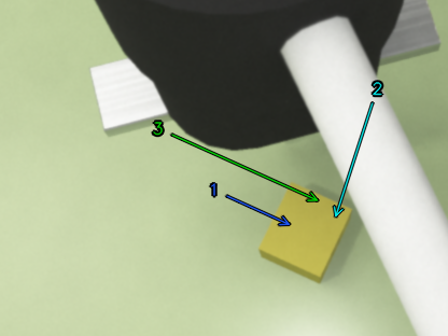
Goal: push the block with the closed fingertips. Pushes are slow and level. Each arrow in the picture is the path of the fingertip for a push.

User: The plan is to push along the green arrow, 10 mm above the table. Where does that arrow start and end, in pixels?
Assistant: From [172, 134] to [317, 200]

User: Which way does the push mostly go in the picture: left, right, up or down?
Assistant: right

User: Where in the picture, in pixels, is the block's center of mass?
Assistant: [305, 233]

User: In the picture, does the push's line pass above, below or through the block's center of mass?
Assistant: Above it

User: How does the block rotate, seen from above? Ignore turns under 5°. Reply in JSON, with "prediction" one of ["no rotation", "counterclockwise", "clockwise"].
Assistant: {"prediction": "clockwise"}
